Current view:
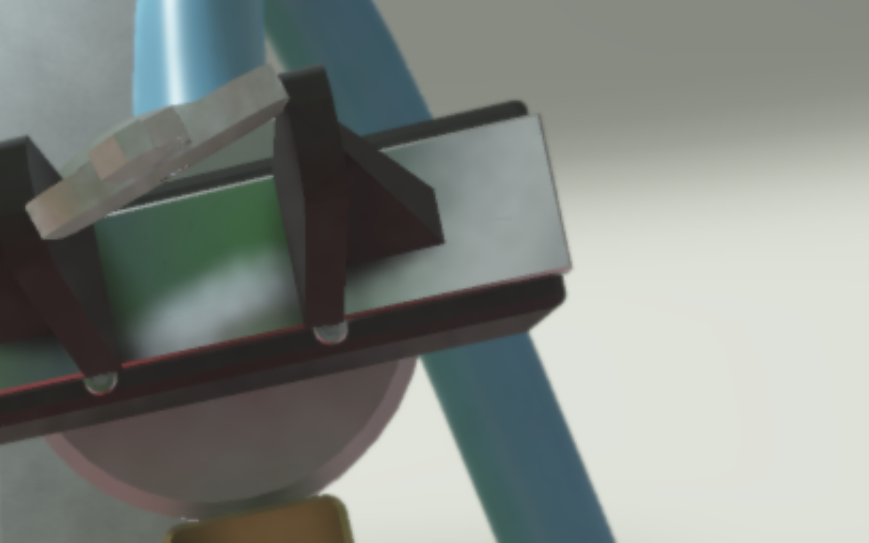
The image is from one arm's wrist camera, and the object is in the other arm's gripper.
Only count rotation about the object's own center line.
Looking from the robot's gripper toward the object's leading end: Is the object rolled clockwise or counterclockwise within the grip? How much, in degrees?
17° clockwise
